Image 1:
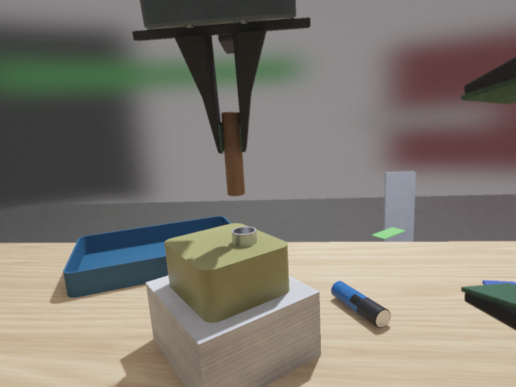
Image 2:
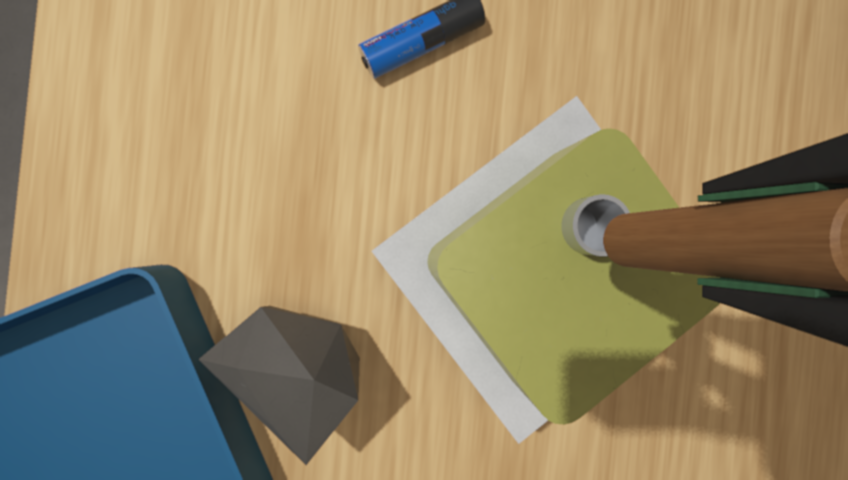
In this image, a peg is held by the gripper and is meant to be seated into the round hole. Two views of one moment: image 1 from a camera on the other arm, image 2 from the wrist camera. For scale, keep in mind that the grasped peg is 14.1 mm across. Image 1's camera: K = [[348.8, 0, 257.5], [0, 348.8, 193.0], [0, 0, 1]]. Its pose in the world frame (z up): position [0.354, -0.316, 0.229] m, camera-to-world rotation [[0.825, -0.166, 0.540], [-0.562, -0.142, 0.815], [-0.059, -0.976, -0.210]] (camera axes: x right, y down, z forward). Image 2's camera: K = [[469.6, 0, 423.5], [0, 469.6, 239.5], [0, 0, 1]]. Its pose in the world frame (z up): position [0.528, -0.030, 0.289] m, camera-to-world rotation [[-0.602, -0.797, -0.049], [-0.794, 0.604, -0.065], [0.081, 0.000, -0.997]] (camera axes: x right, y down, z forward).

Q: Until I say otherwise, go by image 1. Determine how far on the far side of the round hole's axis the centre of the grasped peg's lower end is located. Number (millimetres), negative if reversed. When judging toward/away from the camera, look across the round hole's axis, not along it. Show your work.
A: Image 1: tip at (236, 194), round hole at (244, 230)
Image 2: tip at (627, 240), round hole at (602, 225)
Let g be the gap along the axis, d the offset away from image 1's camera, and s the offset to the right in image 1
s ≈ -4.0 mm
In image 1 it looks 28.8 mm out along the axis: 0.95 g + 0.31 d = 28.8
In image 2 it looks 5.8 mm out along the axis: 0.43 g - 0.9 d - 0.05 s = 5.8
Solving: g = 28.0 mm, d = 7.1 mm
=> 7.1
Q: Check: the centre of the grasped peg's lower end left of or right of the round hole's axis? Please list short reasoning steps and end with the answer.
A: Tip at (236, 194), round hole at (244, 230)
Gap along the axis ≈ 28.0 mm
Pushed straight in, it lands at (238, 228)
Its miss has a component of 5.0 px left
Scale that way ≈ 1.25 px/mm
Offset = 5.0 / 1.25 = 4.0 mm
=> Left
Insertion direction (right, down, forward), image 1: [0.06, 0.98, 0.21]
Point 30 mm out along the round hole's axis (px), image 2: (656, 221)
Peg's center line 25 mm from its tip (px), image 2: (689, 240)
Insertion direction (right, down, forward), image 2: [-0.08, 0.00, 1.00]
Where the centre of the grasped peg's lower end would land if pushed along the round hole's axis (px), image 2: (582, 240)
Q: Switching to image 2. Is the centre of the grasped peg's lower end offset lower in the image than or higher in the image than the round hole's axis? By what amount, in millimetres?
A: 4.6 mm lower
